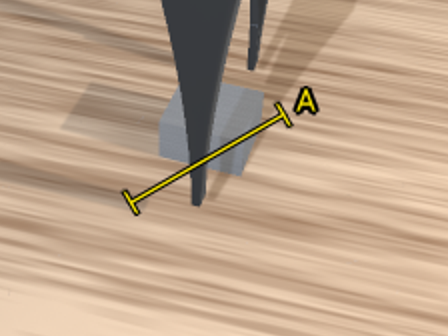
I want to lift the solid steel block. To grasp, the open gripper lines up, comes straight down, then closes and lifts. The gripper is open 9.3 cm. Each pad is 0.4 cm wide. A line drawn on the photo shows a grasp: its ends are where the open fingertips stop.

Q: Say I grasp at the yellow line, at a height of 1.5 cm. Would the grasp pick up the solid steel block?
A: No.
